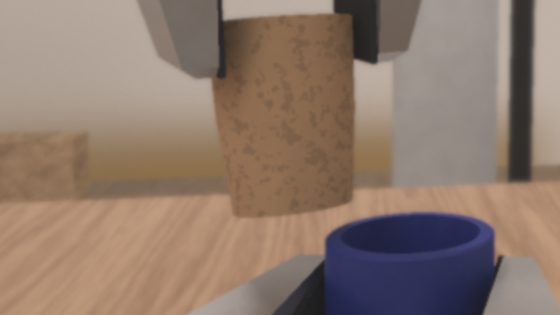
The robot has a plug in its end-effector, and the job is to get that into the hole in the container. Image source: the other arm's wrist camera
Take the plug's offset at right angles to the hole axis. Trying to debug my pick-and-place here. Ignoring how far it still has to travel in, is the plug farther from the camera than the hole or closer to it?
Farther
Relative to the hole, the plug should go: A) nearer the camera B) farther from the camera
A
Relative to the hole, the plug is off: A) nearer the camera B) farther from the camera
B
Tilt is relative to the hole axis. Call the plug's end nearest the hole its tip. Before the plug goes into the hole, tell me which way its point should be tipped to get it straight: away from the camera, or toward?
Away
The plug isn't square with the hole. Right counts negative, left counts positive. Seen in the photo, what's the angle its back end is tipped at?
4°
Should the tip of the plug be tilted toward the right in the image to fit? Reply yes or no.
no
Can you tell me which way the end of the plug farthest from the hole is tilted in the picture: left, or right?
Left
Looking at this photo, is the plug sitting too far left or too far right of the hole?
It's sitting too far left.
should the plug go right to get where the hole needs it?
yes
